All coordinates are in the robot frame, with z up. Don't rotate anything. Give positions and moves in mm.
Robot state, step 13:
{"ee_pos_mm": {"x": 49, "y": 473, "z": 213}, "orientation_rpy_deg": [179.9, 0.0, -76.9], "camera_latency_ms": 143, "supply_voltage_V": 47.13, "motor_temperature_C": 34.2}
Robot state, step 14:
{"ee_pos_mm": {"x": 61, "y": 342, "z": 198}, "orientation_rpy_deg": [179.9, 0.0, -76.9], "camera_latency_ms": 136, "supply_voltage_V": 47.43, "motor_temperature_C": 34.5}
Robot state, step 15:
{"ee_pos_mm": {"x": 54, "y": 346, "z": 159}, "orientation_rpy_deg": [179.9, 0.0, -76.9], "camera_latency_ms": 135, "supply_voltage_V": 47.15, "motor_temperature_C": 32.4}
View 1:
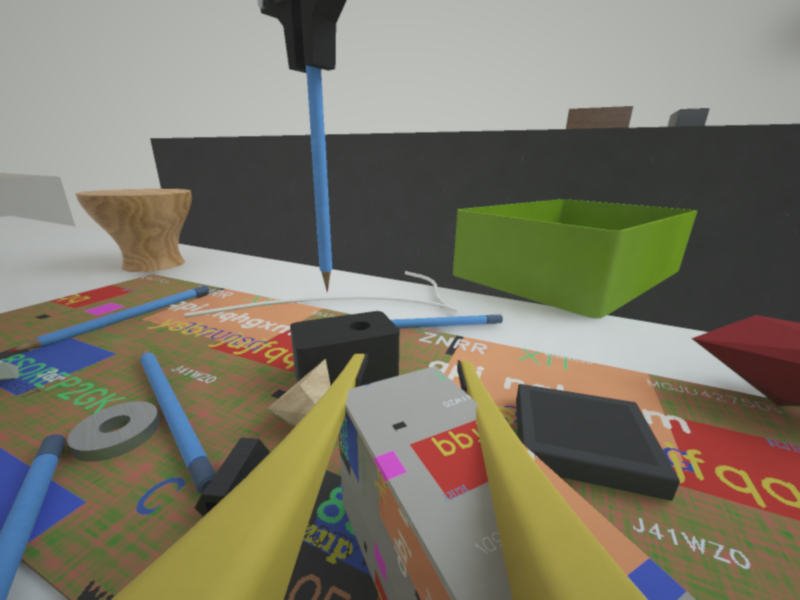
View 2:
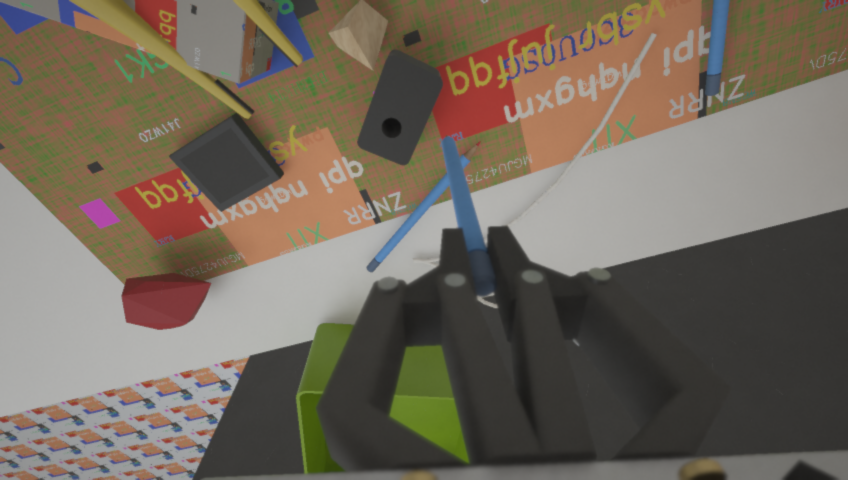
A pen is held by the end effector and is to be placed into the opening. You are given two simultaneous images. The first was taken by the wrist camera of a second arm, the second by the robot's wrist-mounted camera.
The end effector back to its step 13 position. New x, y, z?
{"x": 49, "y": 473, "z": 213}
